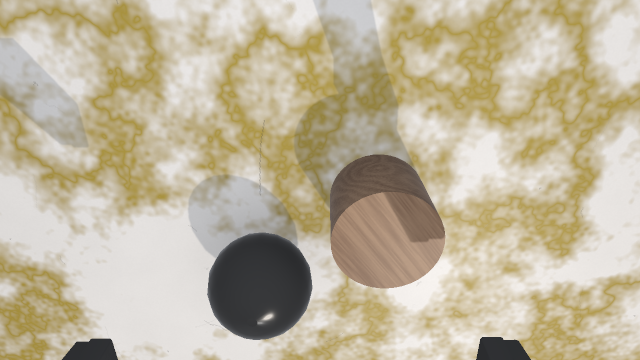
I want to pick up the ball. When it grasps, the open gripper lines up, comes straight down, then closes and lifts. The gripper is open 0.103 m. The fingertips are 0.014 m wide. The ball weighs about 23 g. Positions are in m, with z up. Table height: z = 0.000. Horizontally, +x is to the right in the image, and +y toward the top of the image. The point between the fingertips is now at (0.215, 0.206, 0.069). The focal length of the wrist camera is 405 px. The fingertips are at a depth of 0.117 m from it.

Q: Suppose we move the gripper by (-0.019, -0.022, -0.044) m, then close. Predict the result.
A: It's held firmly, and lifts cleanly.
